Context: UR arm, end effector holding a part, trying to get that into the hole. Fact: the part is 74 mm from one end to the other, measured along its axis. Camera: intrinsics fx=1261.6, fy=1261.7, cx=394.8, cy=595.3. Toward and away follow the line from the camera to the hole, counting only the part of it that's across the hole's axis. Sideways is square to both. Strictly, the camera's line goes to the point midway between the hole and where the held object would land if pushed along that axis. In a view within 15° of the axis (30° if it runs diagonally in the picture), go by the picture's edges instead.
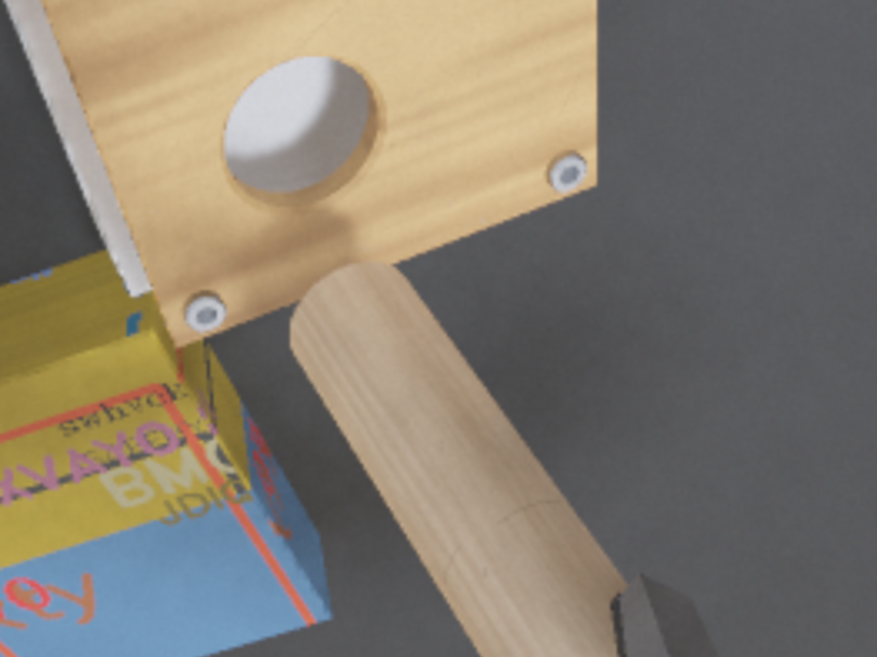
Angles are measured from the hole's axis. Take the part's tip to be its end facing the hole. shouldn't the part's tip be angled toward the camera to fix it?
no
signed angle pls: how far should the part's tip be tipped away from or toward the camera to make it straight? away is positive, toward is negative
+3°
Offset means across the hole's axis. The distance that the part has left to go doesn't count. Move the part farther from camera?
No
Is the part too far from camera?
Yes
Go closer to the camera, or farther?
Closer.
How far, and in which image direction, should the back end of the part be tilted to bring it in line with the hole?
3° to the left
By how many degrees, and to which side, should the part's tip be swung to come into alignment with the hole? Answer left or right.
3 degrees, right
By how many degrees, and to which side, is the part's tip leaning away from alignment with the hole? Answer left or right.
3 degrees, left
